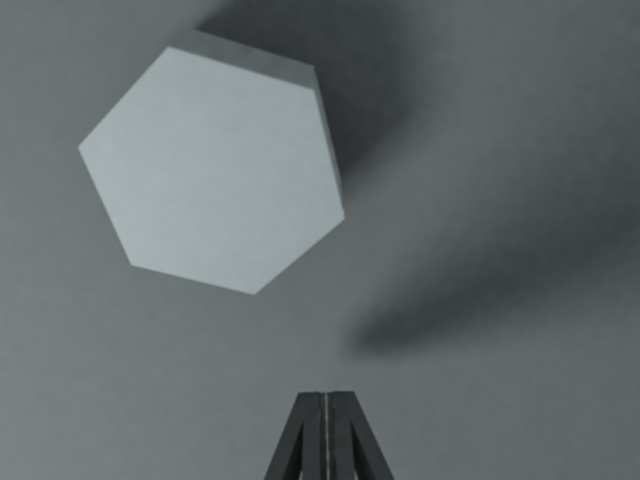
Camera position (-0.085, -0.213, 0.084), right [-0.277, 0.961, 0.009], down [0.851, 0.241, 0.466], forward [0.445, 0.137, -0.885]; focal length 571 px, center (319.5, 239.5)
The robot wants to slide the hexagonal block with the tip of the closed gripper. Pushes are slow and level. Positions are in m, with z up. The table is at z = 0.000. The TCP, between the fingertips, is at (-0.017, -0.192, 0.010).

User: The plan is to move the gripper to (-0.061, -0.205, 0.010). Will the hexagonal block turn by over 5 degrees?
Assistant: Yes

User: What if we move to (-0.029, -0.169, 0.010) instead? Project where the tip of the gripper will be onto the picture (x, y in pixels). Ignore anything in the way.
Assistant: (474, 381)
